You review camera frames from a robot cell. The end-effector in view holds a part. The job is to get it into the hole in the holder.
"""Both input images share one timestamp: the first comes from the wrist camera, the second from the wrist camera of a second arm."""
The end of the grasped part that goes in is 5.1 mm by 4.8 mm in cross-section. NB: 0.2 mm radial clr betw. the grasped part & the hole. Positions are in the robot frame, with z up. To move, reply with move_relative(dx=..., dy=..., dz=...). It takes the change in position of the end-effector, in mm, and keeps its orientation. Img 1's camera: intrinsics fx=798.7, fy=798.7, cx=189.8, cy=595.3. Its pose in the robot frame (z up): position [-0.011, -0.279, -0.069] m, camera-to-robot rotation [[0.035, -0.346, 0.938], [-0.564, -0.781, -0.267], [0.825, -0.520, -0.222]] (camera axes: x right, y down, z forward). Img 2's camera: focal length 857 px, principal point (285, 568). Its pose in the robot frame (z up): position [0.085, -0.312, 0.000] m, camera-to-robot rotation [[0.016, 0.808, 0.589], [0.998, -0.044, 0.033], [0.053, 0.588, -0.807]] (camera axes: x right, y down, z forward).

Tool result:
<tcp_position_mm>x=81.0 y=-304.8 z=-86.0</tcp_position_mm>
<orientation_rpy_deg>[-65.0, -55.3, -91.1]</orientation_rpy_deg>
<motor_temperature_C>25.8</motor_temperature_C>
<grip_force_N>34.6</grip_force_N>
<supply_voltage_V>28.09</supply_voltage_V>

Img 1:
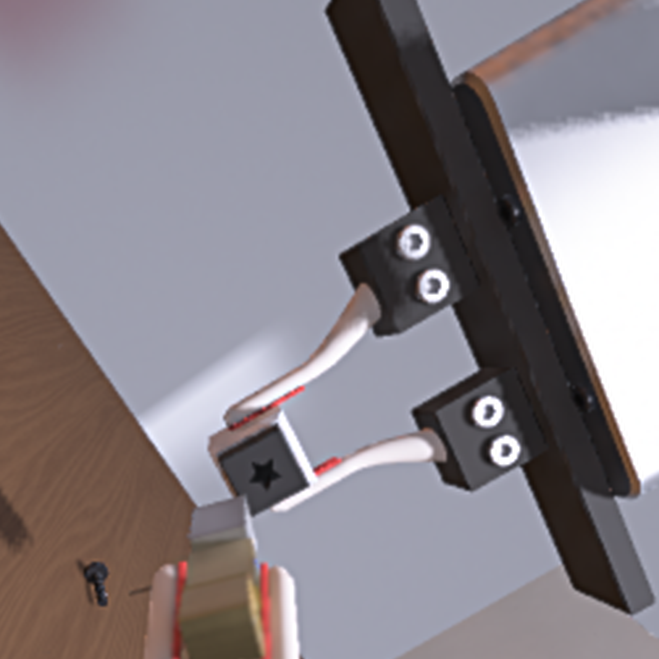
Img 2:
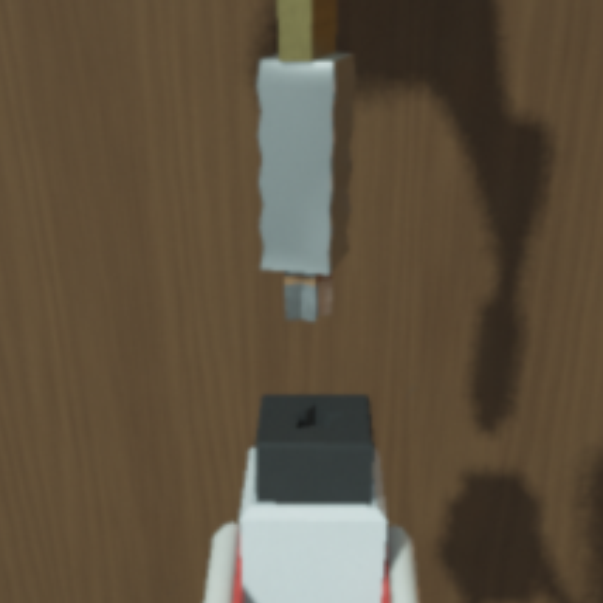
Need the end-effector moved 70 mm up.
move_relative(dx=0.0, dy=0.0, dz=70.0)
